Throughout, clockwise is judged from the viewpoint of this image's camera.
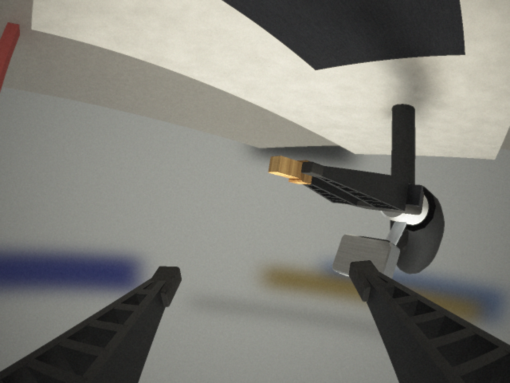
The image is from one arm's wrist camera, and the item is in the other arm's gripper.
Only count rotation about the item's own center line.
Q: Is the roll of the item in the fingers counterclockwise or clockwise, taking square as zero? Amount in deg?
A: counterclockwise, 1 deg
